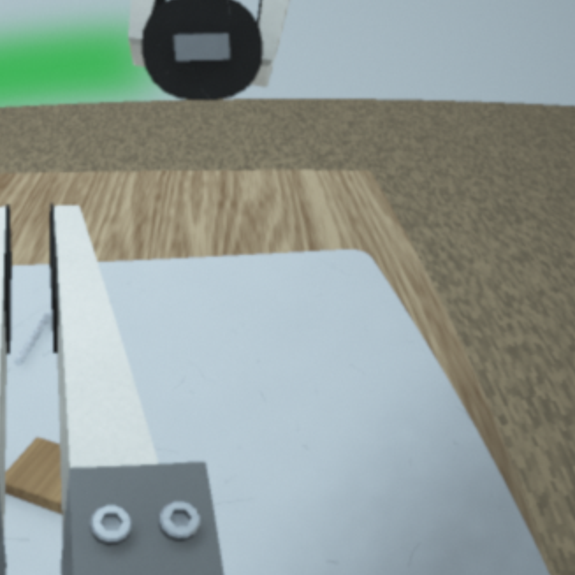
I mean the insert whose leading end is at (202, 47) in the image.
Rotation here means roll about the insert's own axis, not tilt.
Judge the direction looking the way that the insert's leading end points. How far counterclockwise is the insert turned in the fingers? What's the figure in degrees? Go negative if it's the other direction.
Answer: -11
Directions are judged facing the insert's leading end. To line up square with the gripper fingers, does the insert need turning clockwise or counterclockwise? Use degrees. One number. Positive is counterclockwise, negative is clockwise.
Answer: -11
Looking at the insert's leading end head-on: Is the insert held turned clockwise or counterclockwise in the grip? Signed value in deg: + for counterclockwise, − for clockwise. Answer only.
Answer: 11
